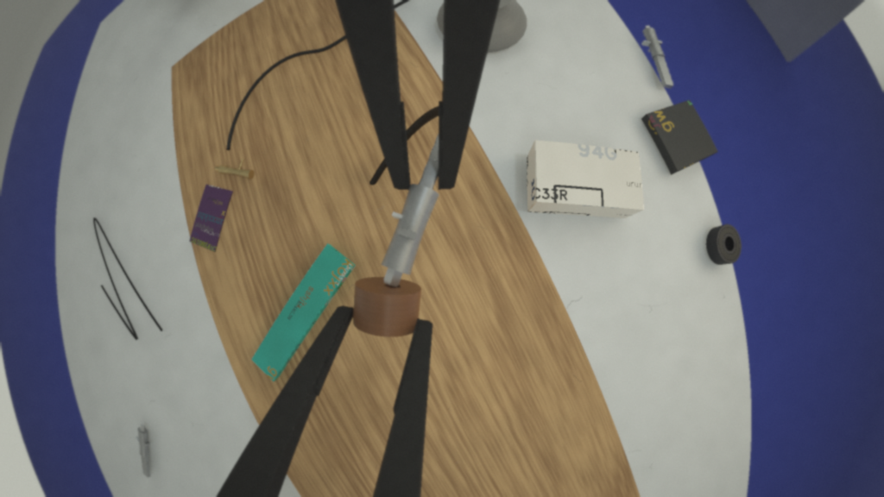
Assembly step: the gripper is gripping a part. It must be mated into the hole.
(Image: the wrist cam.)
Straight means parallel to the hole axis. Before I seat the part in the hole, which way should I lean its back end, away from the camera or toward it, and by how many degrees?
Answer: Toward the camera, by 10 degrees.
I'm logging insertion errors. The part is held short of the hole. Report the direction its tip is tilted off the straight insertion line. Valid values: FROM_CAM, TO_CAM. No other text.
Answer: TO_CAM
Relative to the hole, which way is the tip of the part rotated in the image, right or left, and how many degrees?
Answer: Left, 15 degrees
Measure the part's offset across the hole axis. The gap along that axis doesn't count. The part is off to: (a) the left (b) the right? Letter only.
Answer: a
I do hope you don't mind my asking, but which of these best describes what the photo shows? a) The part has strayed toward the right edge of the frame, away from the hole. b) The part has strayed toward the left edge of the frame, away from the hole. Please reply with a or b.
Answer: b
